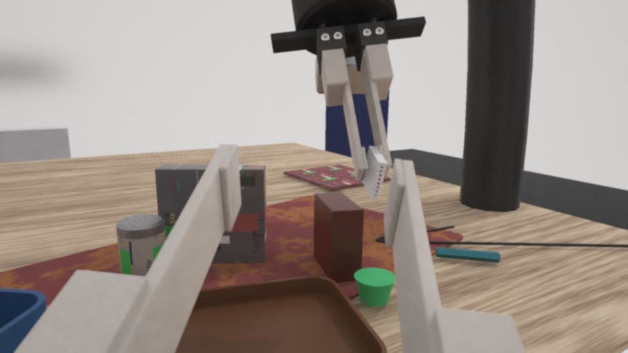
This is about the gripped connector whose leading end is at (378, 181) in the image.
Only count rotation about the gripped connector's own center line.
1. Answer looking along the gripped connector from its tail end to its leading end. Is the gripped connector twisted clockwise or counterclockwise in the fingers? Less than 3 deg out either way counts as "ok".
counterclockwise
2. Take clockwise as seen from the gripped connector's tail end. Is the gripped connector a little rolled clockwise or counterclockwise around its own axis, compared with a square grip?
counterclockwise
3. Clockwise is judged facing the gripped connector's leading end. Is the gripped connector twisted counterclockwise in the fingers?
no
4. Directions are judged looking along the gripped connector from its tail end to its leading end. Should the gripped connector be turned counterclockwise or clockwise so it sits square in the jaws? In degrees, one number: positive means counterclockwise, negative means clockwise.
-14
